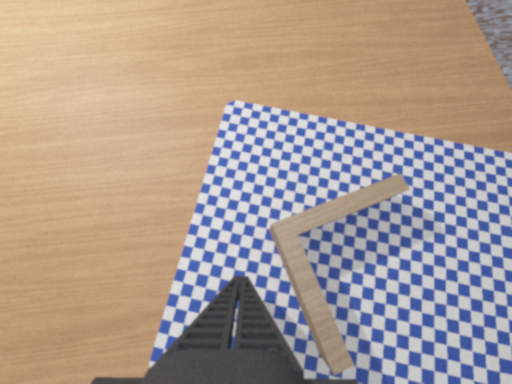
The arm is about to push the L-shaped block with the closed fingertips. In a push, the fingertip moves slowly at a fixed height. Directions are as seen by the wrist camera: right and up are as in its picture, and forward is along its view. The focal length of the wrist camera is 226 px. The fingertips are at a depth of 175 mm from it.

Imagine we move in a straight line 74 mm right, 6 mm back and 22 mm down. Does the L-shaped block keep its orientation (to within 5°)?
No

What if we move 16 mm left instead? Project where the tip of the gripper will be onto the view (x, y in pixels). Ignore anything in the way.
[220, 280]
